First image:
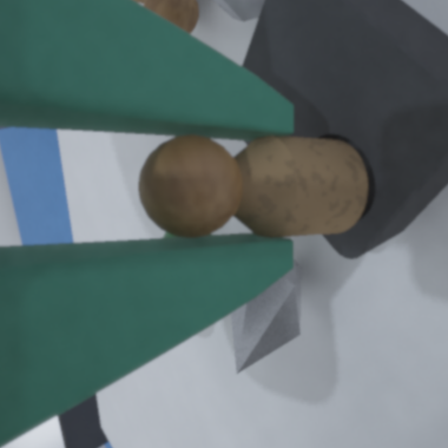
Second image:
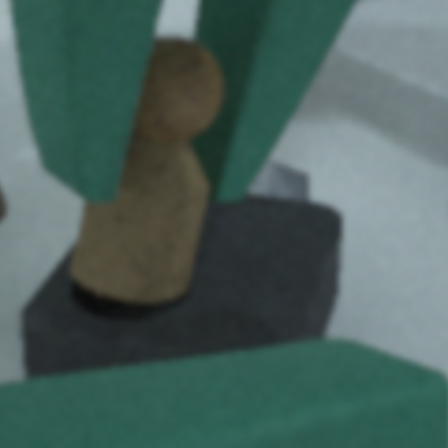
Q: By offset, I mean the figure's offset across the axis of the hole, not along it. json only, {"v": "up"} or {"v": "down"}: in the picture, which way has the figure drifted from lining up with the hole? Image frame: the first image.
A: {"v": "down"}

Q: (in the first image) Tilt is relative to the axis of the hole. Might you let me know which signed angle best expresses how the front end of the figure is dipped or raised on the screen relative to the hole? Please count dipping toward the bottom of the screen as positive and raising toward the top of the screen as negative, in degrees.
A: +16.1°

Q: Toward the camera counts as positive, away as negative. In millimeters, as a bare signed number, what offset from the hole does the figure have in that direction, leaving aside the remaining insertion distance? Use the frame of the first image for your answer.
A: 1

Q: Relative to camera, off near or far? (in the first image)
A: Near

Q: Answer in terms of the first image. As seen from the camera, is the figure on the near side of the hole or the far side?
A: near
